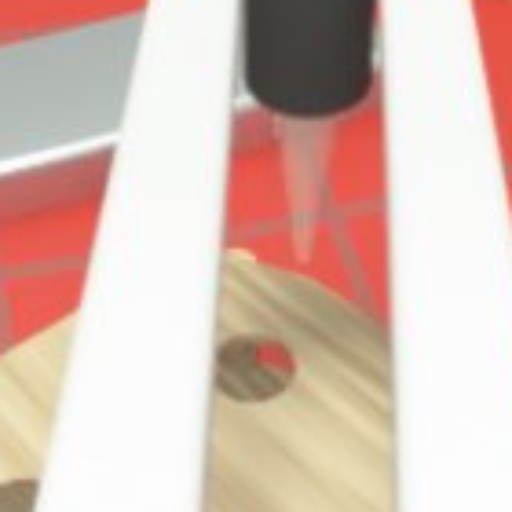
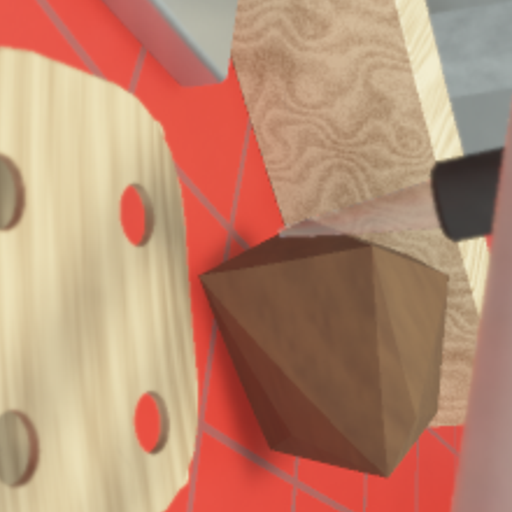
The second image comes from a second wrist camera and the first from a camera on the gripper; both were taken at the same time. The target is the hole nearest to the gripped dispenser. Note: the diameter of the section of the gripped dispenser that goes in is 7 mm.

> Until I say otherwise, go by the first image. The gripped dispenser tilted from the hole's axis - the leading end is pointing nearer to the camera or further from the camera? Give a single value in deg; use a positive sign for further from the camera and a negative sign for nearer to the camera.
-7
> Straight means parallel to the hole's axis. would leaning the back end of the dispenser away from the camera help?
no
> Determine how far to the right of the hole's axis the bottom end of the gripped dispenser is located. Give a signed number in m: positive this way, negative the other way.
+0.0054
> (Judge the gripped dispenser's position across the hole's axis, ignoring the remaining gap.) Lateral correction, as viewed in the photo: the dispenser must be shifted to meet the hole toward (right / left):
Left
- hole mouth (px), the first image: (251, 368)
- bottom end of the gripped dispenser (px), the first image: (303, 258)
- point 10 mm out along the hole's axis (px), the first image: (250, 319)
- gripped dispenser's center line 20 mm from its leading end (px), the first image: (307, 111)
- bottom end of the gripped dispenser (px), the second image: (280, 232)
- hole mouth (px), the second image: (137, 215)
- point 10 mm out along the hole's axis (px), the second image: (196, 211)
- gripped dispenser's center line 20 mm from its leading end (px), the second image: (417, 207)
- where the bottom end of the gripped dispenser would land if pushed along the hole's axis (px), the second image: (153, 239)
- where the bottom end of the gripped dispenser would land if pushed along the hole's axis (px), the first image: (301, 365)
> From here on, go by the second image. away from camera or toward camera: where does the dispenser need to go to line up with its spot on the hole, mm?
toward camera, 3.9 mm
